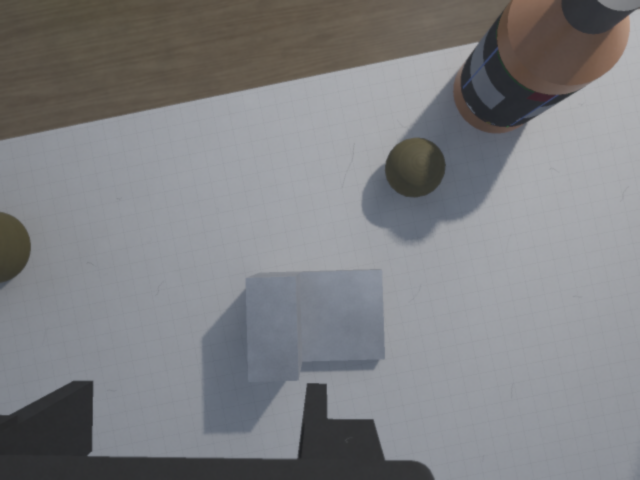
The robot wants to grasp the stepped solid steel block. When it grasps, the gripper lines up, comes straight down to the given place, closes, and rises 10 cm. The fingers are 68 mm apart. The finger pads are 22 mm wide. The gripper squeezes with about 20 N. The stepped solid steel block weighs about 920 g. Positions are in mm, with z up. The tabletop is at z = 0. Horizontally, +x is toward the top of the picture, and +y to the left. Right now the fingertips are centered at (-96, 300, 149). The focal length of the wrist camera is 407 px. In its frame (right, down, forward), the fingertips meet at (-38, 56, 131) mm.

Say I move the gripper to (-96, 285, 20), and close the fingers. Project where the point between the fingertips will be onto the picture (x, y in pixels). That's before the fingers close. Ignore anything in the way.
(285, 330)

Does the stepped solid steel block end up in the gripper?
Yes
